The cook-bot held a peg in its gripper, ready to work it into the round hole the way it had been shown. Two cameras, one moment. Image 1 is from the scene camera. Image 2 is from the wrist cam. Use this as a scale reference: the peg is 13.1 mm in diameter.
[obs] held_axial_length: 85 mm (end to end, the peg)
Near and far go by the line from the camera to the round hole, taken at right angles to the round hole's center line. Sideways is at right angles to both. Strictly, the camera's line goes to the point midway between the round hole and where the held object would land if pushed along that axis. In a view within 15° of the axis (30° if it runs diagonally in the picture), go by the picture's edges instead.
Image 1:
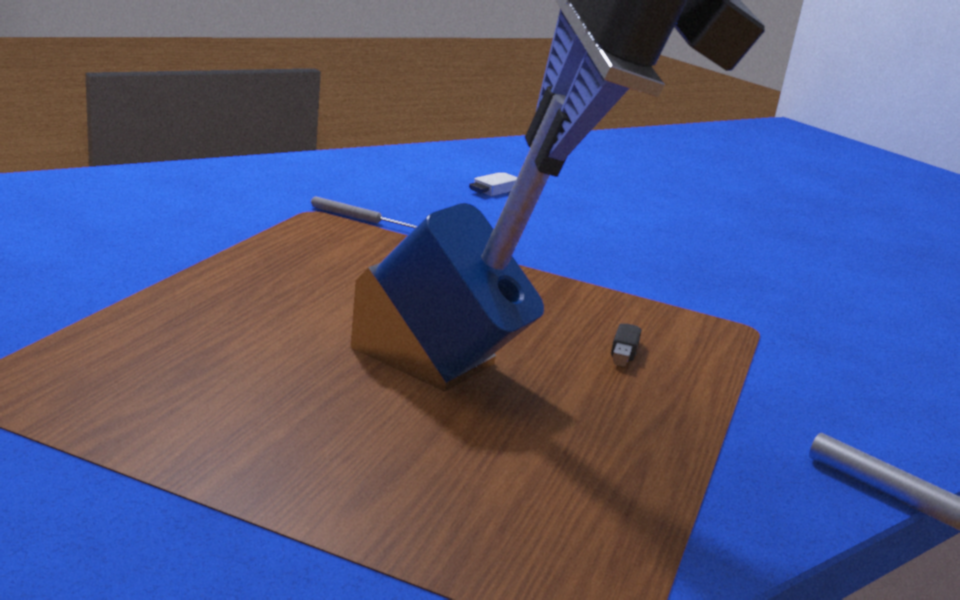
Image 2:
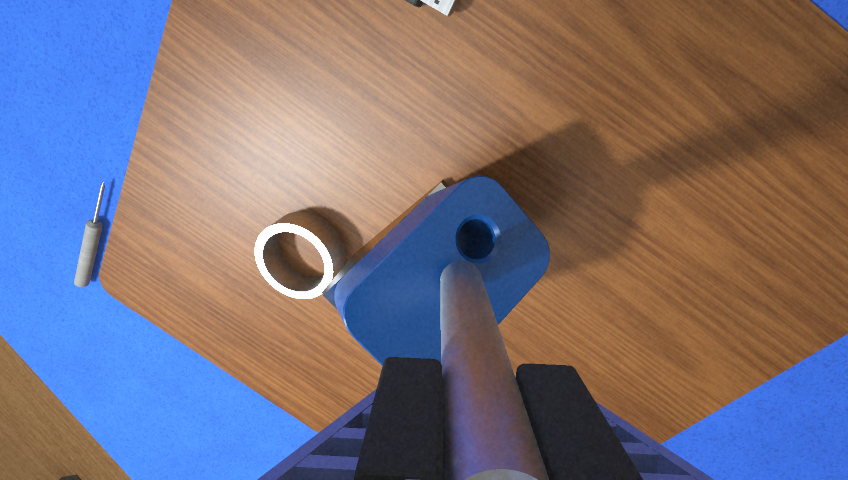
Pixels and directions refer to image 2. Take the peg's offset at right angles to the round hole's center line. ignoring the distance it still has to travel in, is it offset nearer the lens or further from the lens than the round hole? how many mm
nearer the lens, 6.6 mm
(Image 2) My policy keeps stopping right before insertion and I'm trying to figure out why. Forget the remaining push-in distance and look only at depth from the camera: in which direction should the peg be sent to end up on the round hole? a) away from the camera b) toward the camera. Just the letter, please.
a
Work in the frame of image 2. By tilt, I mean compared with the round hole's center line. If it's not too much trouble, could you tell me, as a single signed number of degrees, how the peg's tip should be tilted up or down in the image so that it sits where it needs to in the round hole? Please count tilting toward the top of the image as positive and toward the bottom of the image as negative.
-15°
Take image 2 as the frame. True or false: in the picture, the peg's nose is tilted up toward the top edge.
True
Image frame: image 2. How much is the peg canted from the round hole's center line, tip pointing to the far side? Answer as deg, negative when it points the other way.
16
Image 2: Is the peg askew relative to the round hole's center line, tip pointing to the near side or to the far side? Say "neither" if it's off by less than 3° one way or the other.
Far side
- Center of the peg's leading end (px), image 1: (494, 261)
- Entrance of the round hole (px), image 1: (510, 289)
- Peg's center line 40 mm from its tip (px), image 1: (527, 190)
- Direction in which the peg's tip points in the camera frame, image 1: [-0.36, 0.79, 0.50]
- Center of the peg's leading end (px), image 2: (461, 280)
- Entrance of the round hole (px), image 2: (478, 239)
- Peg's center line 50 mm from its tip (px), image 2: (474, 361)
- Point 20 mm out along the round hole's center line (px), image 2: (506, 237)
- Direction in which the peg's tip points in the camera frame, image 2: [0.03, -0.22, 0.98]
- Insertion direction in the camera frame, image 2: [-0.27, 0.02, 0.96]
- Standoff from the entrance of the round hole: 4.4 mm
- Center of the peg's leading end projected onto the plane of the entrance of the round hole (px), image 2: (456, 279)
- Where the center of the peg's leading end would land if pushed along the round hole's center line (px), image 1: (488, 266)
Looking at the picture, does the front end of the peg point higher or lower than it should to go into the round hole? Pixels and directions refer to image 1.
lower
